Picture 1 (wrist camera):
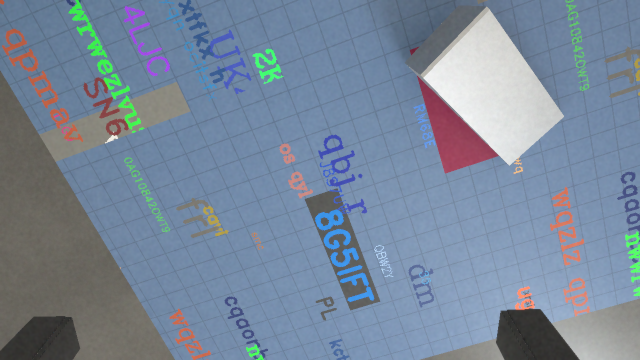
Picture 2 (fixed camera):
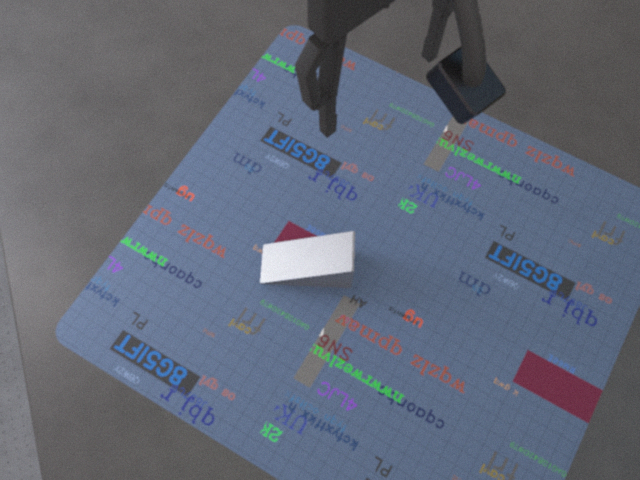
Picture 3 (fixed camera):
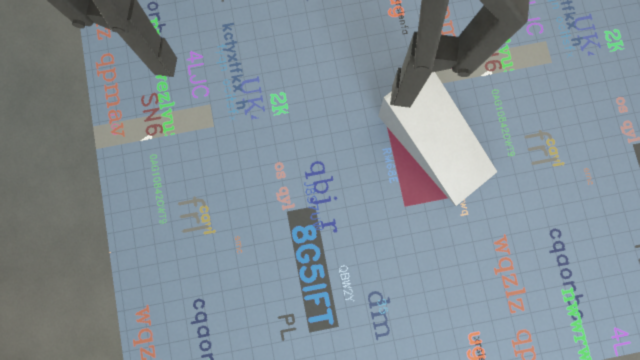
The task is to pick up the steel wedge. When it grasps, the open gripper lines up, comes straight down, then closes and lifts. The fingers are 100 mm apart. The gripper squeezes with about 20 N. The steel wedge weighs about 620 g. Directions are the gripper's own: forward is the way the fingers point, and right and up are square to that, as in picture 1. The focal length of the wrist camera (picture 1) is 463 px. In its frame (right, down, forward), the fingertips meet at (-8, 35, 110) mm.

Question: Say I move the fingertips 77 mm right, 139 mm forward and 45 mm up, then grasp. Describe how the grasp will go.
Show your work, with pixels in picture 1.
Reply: Open fingertips: (359, 61) and (567, 56)
Their height above the table: 27 mm
Way in: clear.
The fingers overlap it by 17 mm from their tips.
They meet a corner or a slope.
That's too steep for friction to hold.
Answer: It slips out of the fingers as they lift.
